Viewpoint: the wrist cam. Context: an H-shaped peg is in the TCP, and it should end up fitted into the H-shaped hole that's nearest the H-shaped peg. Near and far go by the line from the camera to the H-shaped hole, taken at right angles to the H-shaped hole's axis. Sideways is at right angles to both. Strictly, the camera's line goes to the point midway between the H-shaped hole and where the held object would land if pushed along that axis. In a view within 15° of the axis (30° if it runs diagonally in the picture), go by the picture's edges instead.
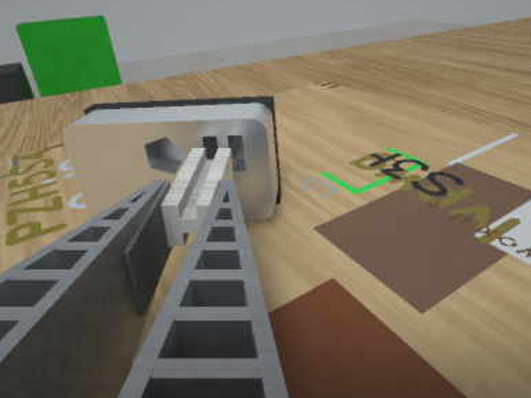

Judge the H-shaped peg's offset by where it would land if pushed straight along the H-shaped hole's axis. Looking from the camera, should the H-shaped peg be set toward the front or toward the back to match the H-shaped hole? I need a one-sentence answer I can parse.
It should be set toward the front.
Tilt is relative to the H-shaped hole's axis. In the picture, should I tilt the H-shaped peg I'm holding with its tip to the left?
No
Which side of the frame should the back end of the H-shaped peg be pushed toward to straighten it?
Left
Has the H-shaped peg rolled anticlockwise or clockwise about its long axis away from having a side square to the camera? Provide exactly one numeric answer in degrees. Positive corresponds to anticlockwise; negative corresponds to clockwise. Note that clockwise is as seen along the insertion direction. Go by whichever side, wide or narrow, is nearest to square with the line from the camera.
23
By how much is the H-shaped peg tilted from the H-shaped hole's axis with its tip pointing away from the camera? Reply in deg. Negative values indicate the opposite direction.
2
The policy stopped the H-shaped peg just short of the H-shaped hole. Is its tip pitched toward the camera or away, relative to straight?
Its tip is pitched away from the camera.
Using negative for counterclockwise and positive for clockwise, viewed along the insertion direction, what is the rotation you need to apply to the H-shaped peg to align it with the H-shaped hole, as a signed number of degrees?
-4°
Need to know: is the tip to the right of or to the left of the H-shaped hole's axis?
Left
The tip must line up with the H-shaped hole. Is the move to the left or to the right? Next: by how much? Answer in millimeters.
Right, 2 mm
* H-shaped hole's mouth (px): x=224, y=154
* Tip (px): x=213, y=165
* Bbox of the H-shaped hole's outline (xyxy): [202, 135, 245, 172]
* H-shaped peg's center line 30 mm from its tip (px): x=194, y=214
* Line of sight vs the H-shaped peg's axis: 28°
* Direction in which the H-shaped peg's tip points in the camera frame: [0.00, -0.45, 0.89]
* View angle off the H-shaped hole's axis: 28°
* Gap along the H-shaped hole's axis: 2 mm
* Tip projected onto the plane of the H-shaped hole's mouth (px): x=214, y=162
